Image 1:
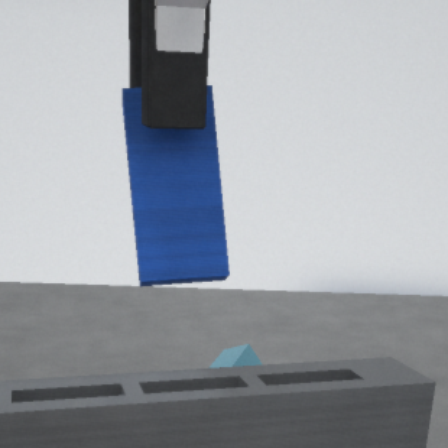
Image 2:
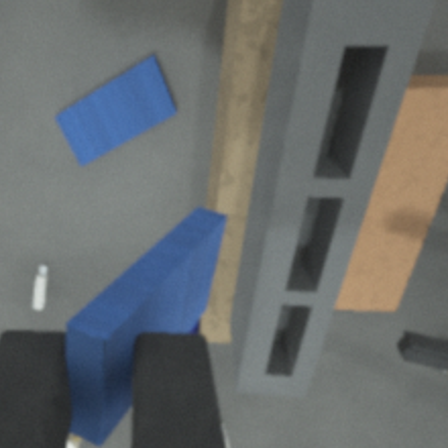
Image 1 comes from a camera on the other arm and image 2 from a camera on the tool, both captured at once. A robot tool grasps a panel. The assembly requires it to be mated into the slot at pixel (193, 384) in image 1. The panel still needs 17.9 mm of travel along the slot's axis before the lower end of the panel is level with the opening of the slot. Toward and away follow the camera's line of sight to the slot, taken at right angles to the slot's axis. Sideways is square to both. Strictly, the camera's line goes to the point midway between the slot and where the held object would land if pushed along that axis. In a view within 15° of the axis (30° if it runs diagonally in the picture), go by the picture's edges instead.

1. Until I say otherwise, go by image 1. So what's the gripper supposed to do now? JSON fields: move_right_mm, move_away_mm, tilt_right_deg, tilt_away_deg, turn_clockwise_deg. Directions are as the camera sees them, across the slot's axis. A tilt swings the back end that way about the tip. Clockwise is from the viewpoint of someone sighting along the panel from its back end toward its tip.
{"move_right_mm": 2.4, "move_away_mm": -26.4, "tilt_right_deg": 6, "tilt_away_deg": -21, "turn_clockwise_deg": -5}
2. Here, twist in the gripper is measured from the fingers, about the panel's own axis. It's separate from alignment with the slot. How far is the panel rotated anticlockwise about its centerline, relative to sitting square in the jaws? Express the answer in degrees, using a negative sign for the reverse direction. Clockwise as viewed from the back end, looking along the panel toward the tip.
-4.9
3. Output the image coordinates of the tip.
[184, 281]
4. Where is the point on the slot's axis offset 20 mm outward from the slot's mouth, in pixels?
[194, 294]
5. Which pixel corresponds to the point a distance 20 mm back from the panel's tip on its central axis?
[176, 200]
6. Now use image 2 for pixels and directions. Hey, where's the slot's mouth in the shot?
[312, 247]
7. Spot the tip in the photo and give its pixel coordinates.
[202, 261]
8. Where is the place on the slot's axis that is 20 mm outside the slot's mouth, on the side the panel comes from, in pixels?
[330, 288]
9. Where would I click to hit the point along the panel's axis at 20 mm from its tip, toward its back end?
[161, 306]
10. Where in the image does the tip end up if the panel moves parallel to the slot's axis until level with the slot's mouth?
[202, 228]
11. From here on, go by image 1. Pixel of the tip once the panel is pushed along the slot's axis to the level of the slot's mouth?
[184, 351]
